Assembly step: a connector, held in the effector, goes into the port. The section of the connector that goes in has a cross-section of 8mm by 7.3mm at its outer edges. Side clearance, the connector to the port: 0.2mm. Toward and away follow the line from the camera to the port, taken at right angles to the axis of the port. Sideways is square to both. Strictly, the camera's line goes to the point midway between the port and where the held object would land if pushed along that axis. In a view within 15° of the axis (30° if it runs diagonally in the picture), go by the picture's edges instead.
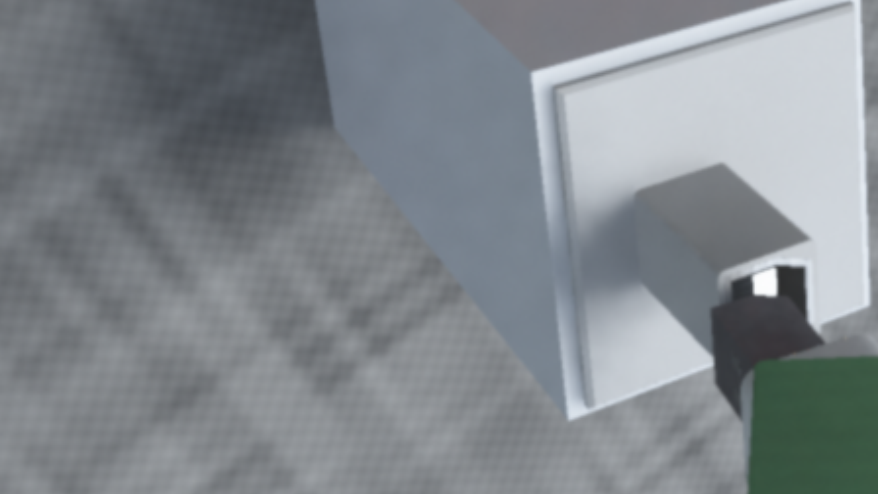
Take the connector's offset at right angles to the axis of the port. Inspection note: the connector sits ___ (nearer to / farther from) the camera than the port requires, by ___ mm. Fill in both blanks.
Nearer to, 2.1 mm
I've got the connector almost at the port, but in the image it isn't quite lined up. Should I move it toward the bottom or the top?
top
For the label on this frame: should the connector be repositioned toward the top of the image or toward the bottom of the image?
Top
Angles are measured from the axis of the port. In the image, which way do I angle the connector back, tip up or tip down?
Tip down
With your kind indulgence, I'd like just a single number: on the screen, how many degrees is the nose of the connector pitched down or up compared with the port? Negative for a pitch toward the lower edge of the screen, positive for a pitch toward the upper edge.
+5°
